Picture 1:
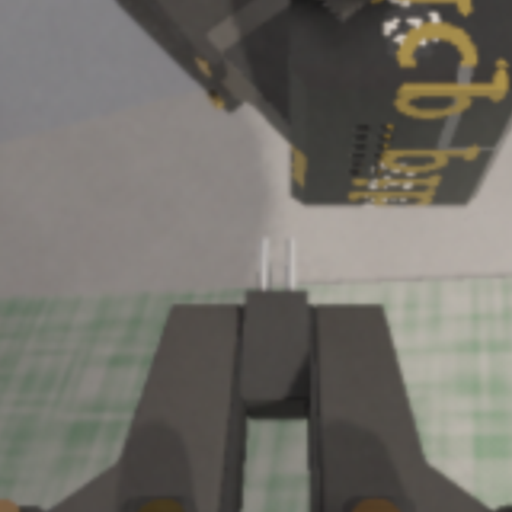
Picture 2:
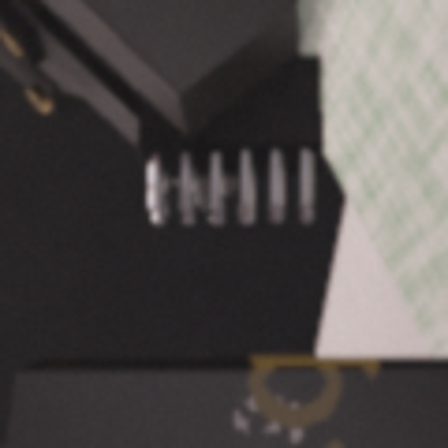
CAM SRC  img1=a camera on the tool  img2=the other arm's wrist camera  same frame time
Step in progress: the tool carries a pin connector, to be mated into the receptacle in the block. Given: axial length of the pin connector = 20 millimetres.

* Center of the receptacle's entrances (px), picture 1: (370, 151)
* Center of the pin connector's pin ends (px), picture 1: (278, 257)
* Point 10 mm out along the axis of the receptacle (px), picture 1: (372, 217)
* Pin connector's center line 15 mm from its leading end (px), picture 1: (277, 370)
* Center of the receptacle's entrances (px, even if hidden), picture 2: (240, 385)
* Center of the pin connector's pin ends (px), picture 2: (231, 214)
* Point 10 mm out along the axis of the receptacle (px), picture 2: (242, 306)
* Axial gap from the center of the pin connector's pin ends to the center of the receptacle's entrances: 15.9 mm
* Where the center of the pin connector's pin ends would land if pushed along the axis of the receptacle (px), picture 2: (226, 345)
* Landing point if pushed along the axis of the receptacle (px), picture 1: (280, 150)
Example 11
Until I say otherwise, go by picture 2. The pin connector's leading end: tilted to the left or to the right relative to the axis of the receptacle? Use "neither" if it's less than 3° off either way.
neither
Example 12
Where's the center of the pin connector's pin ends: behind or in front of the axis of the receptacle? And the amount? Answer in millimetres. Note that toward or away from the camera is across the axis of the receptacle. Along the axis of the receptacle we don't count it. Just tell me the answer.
In front, 13.3 mm
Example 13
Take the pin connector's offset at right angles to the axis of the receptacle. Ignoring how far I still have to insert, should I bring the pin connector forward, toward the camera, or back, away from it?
I should bring it back.
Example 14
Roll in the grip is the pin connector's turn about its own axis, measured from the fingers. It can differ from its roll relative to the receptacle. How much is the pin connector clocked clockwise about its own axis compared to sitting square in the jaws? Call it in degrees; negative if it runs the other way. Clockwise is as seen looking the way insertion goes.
0
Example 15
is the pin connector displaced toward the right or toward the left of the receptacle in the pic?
toward the left
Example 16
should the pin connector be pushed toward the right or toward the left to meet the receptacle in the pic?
toward the right
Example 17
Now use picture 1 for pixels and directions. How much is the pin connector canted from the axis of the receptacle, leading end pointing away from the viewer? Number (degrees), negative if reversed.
0
